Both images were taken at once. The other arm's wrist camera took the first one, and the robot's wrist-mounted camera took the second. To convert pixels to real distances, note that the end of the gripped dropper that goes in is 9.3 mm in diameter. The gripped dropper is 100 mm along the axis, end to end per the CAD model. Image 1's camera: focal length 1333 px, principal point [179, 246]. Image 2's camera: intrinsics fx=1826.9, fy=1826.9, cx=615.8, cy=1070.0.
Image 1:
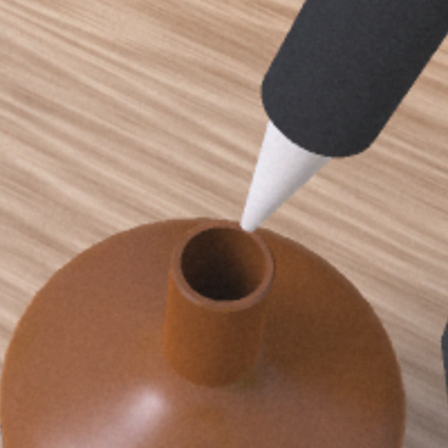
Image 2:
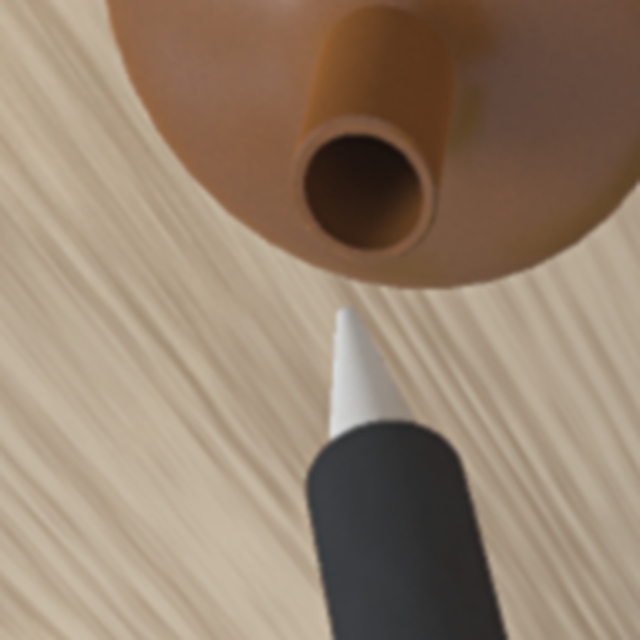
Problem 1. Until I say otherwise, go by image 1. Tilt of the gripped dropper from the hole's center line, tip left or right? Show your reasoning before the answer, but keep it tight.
Tip at [248, 225]
30 mm back along its center line: [350, 57]
If it were straight, that would be at [277, 60]
The difference has a component of 72.6 px right
At about 10.3 px/mm, that's 72.6 / 10.3 = 7.0 mm
Its tail end leans asin(7.0 / 30) = 13° that way, so its tip points left
So: Left
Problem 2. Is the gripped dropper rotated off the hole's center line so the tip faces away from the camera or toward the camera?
Toward
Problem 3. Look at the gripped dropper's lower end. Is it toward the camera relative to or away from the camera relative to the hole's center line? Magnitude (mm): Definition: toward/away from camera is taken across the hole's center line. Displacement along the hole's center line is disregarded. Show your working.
Image 1: tip at [248, 225], hole at [223, 263]
Image 2: tip at [347, 316], hole at [363, 193]
Let g be the gap along the axis, d the offset away from image 1's camera, and s the offset to the right in image 1
s ≈ 2.2 mm
In image 1 it looks 4.9 mm out along the axis: 0.51 g + 0.86 d - 0.01 s = 4.9
In image 2 it looks 9.8 mm out along the axis: 0.47 g - 0.79 d + 0.39 s = 9.8
Solving: g = 14.3 mm, d = -2.8 mm
So: Toward, 2.8 mm
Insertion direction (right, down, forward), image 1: [-0.05, 0.51, 0.86]
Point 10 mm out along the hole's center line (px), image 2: [352, 251]
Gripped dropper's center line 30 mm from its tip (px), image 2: [400, 552]
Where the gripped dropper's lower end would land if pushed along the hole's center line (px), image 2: [364, 231]
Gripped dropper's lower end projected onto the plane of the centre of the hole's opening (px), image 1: [237, 285]
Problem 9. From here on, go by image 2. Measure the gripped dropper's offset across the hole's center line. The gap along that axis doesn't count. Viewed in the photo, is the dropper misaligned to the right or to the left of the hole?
Right
